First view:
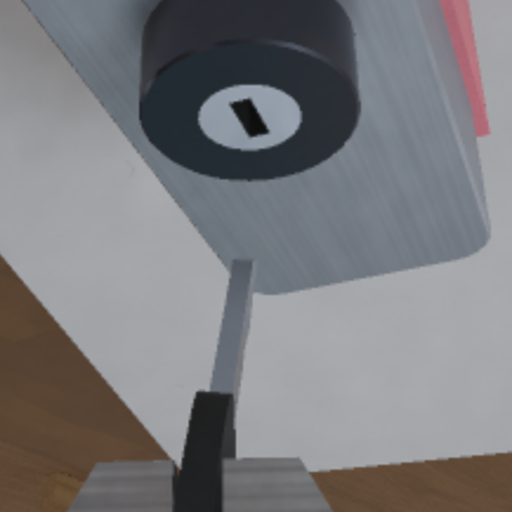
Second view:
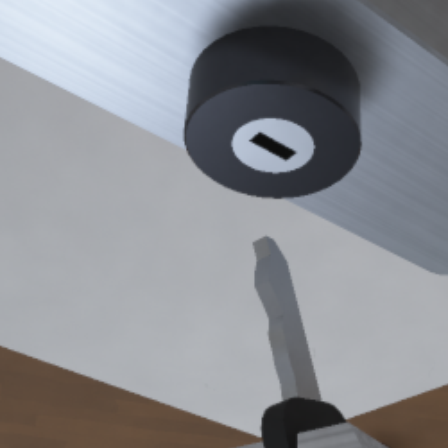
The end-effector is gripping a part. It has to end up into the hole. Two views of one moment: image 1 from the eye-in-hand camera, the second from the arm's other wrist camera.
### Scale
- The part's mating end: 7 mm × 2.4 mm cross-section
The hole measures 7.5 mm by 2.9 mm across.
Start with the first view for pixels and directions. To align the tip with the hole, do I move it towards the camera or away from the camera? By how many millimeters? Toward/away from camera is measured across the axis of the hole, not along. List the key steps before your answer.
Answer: The first view: tip at (246, 264), hole at (249, 118)
The second view: tip at (263, 240), hole at (273, 146)
Let g be the gap along the axis, d the offset away from the first view's camera, and s the offset to the right in the first view
s ≈ -0.8 mm
In the first view it looks 17.3 mm out along the axis: 0.78 g + 0.63 d = 17.3
In the second view it looks 13.4 mm out along the axis: 0.76 g - 0.54 d + 0.37 s = 13.4
Solving: g = 20.0 mm, d = 2.7 mm
Answer: Towards, 2.7 mm
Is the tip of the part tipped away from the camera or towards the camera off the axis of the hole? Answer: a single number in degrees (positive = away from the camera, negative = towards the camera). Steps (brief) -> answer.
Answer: If it were straight, the part would be seen about 59° from end-on
It's seen about 44° from end-on
Its back end leans 59 - 44 = 15° towards the camera, so its tip points away from the camera
Answer: 15
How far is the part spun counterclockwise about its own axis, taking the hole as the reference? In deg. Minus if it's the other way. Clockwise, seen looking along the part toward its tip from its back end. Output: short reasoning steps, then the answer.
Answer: Across its tip, its midline runs from (236, 263) to (256, 265)
Matched to the hole, that would run from (237, 266) to (255, 262)
So it's rolled about 19° clockwise
Answer: -19
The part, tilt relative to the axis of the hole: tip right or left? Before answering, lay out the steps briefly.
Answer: Tip at (246, 264)
30 mm back along its center line: (212, 471)
If it were straight, that would be at (250, 508)
The difference has a component of 36.8 px left
At about 9.76 px/mm, that's 36.8 / 9.76 = 3.8 mm
Its back end leans asin(3.8 / 30) = 7° that way, so its tip points right
Answer: Right
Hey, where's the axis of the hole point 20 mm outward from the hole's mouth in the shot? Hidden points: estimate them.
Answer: (252, 252)
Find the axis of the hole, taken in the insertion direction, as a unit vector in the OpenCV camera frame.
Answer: [-0.02, -0.86, 0.51]
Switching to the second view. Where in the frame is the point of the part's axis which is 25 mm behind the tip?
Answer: (303, 406)
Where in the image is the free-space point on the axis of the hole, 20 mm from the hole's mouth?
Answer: (268, 251)
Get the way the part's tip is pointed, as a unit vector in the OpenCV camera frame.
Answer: [-0.25, -0.91, 0.34]
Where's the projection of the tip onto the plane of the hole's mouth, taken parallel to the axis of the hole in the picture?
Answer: (268, 134)
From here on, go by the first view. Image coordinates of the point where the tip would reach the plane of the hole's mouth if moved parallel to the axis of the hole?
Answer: (243, 131)
